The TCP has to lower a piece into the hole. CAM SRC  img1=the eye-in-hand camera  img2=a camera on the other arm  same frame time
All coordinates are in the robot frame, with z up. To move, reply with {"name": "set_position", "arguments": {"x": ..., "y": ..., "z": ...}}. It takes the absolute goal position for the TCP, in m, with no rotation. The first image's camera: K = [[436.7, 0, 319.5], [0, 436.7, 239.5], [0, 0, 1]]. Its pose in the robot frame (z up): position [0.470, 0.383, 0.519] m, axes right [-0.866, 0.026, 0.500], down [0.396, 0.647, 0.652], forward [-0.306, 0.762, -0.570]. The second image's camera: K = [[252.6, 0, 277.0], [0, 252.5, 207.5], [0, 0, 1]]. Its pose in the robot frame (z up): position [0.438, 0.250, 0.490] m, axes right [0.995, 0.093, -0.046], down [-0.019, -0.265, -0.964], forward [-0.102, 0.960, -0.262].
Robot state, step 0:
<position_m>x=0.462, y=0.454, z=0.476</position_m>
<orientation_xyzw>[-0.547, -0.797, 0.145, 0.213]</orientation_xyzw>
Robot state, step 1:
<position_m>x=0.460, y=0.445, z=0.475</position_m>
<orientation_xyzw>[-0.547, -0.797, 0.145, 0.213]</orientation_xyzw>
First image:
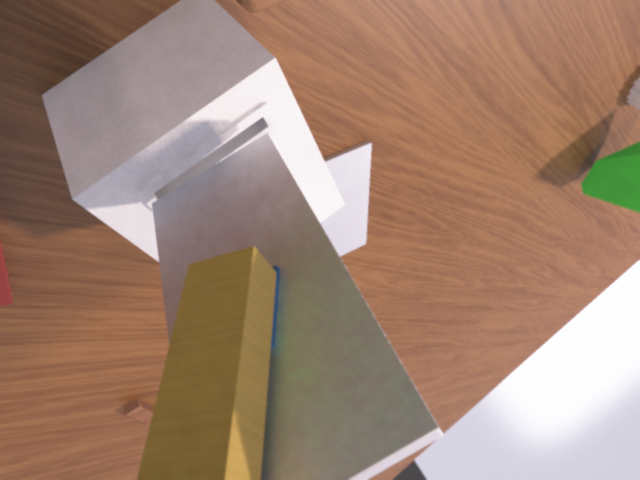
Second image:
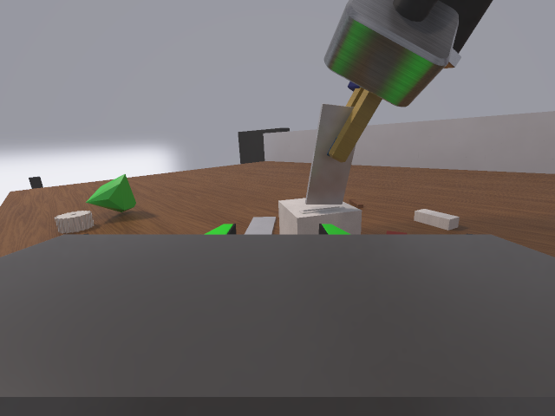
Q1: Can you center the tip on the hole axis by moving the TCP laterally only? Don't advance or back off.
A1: {"name": "set_position", "arguments": {"x": 0.459, "y": 0.445, "z": 0.475}}

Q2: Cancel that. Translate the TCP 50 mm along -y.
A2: {"name": "set_position", "arguments": {"x": 0.460, "y": 0.395, "z": 0.475}}

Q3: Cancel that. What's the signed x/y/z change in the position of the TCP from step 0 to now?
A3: x=-0.002, y=-0.009, z=-0.001
